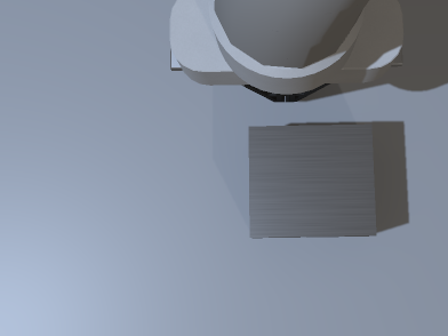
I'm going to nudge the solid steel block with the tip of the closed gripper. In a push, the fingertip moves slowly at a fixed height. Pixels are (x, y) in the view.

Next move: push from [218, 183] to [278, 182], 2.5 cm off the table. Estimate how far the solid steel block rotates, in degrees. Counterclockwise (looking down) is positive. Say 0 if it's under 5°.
0

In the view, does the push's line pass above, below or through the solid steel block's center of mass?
Through it

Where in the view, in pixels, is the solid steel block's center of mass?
[309, 183]

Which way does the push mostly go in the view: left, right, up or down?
right
